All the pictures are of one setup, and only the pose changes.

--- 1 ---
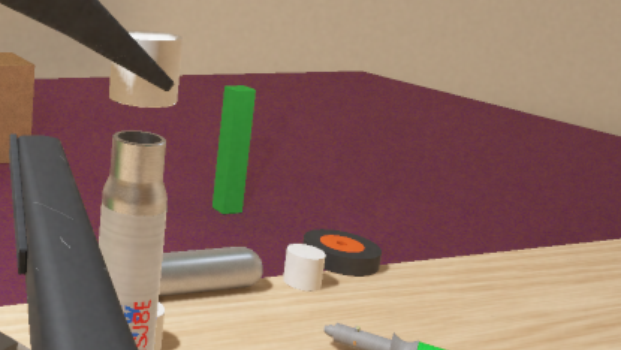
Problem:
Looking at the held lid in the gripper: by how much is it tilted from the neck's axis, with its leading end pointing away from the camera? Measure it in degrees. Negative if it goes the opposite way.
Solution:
0

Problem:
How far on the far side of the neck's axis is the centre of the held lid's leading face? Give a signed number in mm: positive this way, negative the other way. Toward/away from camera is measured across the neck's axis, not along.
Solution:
0.0

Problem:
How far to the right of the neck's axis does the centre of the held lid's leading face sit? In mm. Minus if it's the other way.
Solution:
0.0

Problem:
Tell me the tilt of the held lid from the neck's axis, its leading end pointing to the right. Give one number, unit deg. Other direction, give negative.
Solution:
0

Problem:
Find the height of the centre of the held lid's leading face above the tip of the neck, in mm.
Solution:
14.0 mm

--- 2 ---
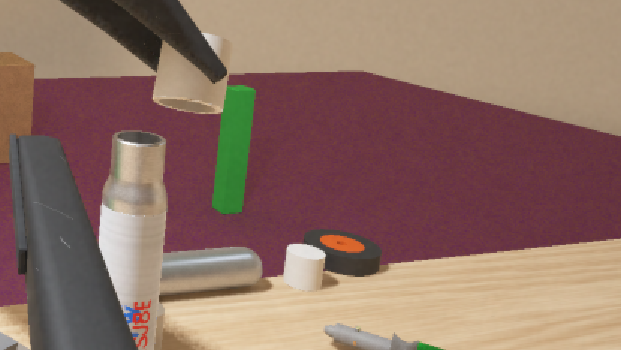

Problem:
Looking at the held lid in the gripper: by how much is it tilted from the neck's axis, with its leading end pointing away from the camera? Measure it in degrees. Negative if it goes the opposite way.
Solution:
-23

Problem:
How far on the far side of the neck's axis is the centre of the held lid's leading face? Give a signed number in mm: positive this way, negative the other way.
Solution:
-5.1

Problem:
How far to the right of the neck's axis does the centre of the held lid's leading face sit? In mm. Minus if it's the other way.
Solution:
15.1

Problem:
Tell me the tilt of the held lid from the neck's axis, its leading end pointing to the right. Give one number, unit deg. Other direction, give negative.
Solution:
-5

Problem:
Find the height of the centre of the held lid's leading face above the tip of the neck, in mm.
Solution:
14.4 mm

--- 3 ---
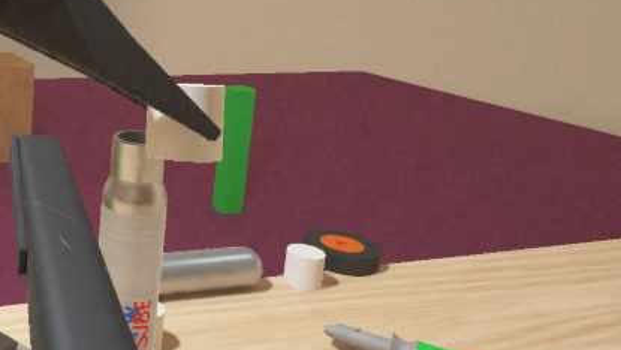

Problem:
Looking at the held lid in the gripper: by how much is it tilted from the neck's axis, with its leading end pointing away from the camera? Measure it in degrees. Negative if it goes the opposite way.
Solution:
-10

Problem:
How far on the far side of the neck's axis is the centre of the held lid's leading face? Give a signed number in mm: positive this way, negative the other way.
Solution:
-25.3

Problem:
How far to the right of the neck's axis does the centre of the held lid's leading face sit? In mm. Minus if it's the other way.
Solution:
14.7

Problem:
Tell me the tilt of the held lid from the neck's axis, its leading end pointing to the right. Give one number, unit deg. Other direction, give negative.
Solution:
2

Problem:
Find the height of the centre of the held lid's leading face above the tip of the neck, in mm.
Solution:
2.2 mm

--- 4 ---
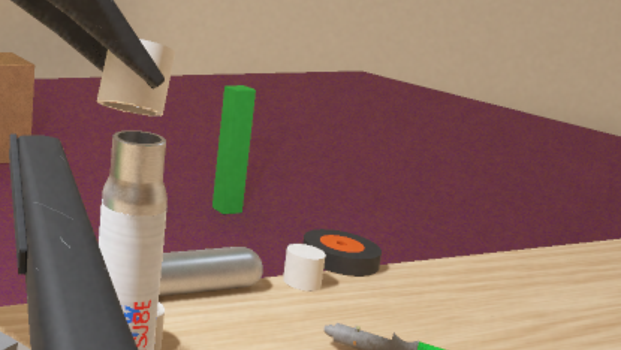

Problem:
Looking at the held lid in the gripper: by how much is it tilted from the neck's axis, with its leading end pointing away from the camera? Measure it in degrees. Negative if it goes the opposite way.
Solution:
-21

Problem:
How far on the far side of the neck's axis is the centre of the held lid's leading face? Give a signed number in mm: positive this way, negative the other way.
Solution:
1.1

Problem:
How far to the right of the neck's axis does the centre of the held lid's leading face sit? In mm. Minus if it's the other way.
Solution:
-4.4

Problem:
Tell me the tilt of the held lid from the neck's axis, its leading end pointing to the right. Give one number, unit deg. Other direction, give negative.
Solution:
-7

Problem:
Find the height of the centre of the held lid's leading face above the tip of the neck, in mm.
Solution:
10.1 mm

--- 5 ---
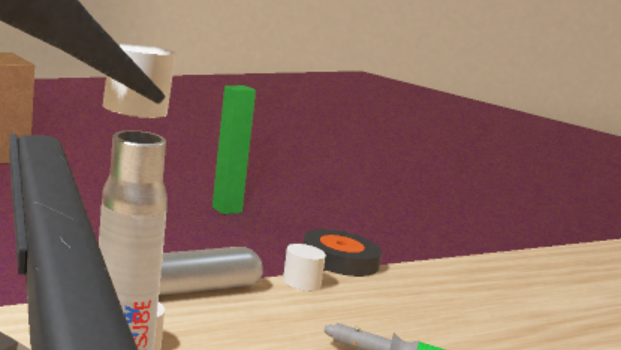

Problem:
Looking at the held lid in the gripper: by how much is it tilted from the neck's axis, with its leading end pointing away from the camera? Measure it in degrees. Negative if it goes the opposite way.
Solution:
-2

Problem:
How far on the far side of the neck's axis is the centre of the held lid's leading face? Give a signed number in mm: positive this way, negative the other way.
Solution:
10.7

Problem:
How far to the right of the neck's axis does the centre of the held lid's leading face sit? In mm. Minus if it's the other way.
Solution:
-2.5

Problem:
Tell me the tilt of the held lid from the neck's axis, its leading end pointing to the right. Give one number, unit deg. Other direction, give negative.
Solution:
-3

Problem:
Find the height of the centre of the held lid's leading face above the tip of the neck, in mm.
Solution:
7.4 mm

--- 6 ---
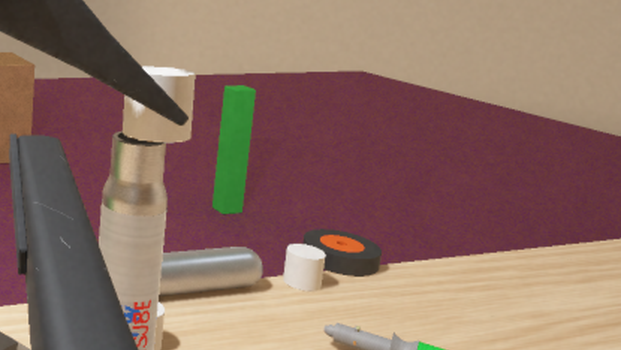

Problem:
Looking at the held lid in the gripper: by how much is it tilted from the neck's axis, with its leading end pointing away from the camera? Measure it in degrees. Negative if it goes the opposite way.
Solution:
-4

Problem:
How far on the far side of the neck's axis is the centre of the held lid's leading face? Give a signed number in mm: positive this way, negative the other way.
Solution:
-0.2

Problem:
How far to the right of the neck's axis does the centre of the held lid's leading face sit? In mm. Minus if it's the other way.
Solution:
5.7

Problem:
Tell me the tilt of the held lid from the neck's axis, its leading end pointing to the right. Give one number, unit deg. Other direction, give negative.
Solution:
1

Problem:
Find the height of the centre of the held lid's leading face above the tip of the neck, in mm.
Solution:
1.5 mm

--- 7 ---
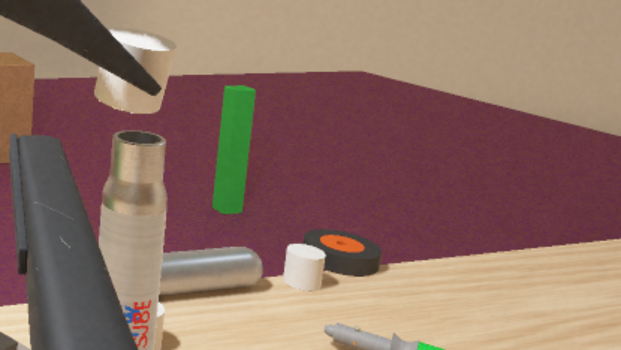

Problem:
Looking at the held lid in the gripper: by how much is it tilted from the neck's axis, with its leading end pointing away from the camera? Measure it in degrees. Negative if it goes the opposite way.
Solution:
7

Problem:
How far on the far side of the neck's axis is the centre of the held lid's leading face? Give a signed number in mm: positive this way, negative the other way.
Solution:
-1.6

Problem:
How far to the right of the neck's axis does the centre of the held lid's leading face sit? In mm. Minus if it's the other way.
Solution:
-5.4

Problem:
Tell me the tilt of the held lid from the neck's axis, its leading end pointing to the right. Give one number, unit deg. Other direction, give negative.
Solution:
-9

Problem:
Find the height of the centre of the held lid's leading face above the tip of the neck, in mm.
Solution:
13.6 mm
